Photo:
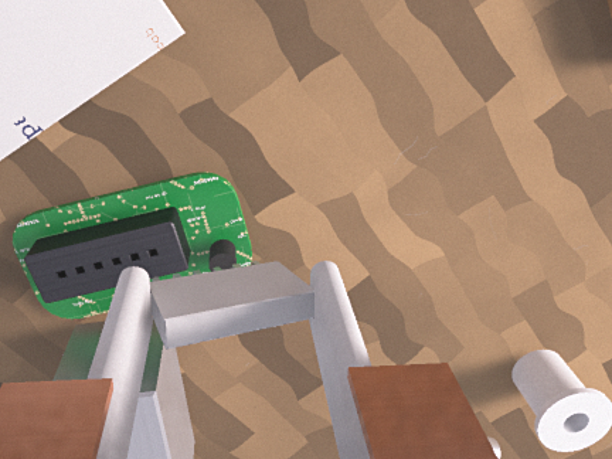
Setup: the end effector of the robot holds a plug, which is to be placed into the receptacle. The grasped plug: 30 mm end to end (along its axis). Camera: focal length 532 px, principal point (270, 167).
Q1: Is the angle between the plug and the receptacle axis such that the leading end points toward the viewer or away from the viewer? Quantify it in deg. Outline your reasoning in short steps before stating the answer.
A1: Leading end at (206, 271)
20 mm back along its center line: (229, 300)
If it were straight, that would be at (203, 323)
The difference has a component of 22.7 px toward the viewer
At about 3.91 px/mm, that's 22.7 / 3.91 = 5.8 mm
Its tail end leans asin(5.8 / 20) = 17° that way, so its leading end points away from the viewer
Answer: away, 17°
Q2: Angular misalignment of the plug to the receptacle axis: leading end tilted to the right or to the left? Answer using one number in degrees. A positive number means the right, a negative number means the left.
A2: -13
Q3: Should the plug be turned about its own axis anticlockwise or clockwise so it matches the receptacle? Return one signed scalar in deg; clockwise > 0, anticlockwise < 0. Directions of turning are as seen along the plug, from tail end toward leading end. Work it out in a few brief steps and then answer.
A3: Across its leading end, its midline runs from (152, 280) to (257, 263)
Matched to the receptacle, that would run from (154, 293) to (255, 251)
So it's rolled about 14° clockwise
Answer: -14
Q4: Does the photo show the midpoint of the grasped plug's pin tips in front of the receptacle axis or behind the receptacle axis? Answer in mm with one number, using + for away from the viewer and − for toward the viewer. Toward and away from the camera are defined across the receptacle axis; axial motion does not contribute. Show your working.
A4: Leading end at (206, 271), receptacle at (107, 264)
Gap along the axis ≈ 11.5 mm
Pushed straight in, it lands at (208, 248)
Its miss has a component of 35.2 px toward the viewer
Scale that way ≈ 3.22 px/mm
Offset = 35.2 / 3.22 = 10.9 mm
Answer: -10.9
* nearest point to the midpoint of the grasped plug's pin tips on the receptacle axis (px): (97, 289)
